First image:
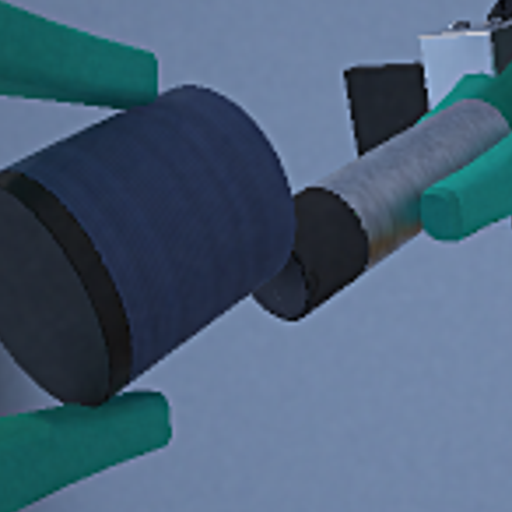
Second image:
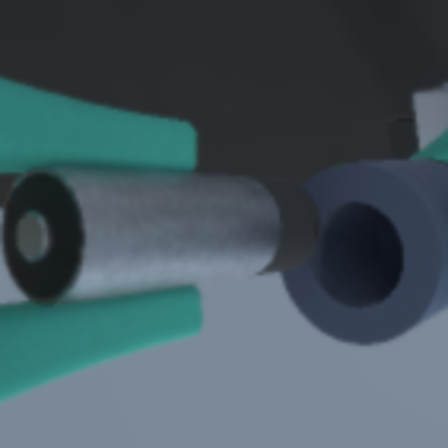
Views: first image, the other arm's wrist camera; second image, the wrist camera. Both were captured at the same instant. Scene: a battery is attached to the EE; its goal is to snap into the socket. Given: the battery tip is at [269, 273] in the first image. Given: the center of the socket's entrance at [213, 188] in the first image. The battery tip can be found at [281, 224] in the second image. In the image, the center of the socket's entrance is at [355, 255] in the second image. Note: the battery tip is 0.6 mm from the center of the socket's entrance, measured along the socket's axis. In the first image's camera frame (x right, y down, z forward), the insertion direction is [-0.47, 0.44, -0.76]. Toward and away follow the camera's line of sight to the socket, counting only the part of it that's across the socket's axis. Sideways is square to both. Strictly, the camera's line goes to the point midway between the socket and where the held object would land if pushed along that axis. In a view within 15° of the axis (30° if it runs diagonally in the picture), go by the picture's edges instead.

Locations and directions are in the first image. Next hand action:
Tilt the battery's back end 4° away from the camera, pivoting on its tip. Move the battery 13 mm up in the image. Then slide it straight in.

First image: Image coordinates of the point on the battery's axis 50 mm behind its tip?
[479, 138]

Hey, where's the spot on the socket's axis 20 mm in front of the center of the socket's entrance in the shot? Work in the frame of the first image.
[308, 133]

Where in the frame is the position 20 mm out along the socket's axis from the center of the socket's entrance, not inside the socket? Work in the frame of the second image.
[288, 276]

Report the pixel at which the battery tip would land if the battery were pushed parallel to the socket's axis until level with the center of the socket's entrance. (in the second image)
[283, 224]

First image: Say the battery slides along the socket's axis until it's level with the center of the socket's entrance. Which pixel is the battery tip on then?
[266, 276]

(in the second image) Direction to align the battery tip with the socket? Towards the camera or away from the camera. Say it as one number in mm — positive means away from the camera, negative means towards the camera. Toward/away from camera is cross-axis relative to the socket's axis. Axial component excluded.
-11

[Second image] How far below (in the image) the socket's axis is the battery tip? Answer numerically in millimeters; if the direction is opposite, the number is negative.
-7
